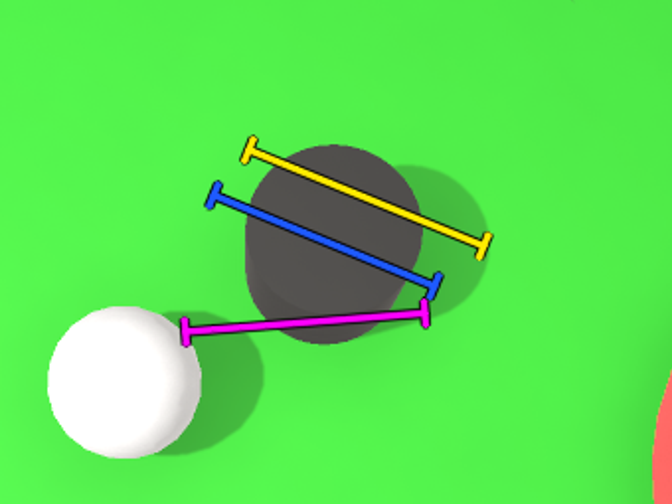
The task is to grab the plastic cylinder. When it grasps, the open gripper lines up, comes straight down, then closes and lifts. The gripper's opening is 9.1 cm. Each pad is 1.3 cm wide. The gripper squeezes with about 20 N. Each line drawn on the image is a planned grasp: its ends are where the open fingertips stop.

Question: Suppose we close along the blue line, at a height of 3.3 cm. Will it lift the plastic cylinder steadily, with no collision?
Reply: Yes.
